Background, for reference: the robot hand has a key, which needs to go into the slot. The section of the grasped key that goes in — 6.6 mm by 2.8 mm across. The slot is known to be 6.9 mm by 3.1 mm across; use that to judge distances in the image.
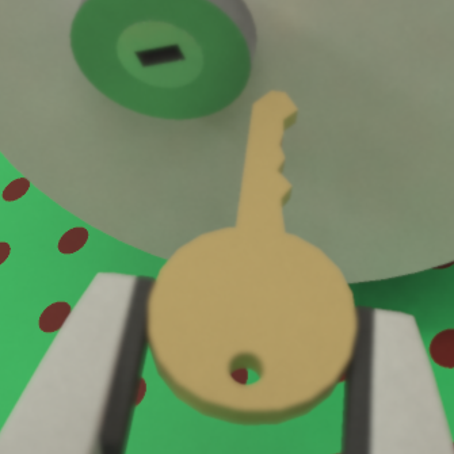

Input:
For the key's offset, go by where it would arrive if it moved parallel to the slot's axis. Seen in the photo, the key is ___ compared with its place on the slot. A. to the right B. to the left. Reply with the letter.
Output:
A
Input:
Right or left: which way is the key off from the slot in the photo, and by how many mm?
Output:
Right, 17.7 mm
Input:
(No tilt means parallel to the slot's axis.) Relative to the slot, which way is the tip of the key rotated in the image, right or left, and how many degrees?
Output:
Left, 2 degrees
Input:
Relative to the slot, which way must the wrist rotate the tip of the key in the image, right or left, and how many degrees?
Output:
Right, 2 degrees
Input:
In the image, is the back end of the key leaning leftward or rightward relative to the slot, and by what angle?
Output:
Rightward, 2°
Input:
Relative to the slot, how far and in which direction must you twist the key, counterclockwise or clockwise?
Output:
Twist it 24° counterclockwise.
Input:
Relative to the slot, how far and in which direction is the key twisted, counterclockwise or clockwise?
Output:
It's twisted 24° clockwise.
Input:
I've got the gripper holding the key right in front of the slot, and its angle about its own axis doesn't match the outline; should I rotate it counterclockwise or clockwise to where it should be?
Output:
Rotate it 24° counterclockwise.
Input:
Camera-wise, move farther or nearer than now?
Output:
Nearer
